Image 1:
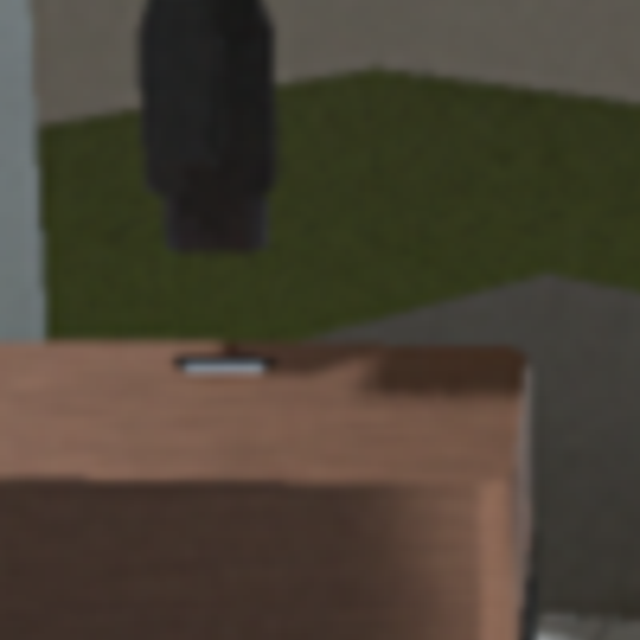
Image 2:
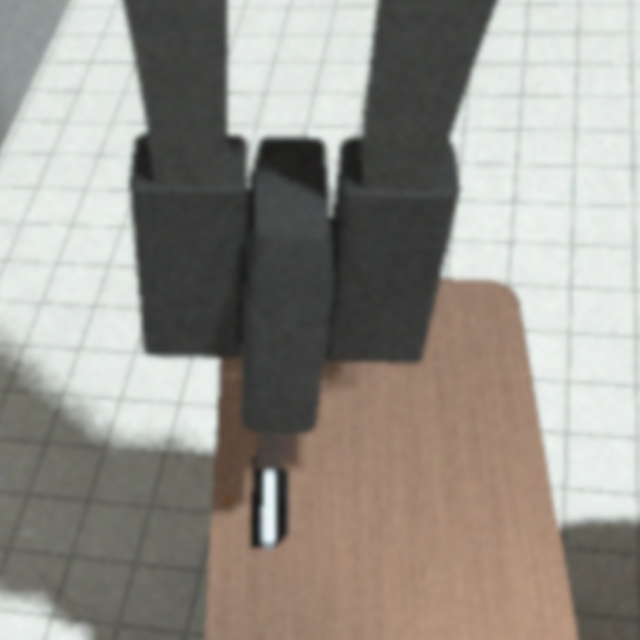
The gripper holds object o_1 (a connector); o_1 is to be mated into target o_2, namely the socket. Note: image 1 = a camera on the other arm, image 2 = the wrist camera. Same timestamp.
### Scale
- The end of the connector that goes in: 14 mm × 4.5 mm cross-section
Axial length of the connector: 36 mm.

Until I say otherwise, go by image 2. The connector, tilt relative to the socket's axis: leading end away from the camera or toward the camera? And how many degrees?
0 degrees
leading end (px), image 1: (216, 247)
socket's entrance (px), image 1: (223, 363)
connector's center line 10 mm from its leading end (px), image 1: (212, 178)
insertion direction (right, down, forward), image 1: [0.00, 0.92, 0.38]
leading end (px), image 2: (275, 423)
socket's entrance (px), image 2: (269, 502)
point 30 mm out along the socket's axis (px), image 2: (278, 353)
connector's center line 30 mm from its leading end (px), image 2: (288, 236)
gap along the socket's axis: 17.3 mm
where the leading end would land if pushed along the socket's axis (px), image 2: (271, 502)
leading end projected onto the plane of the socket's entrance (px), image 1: (223, 364)
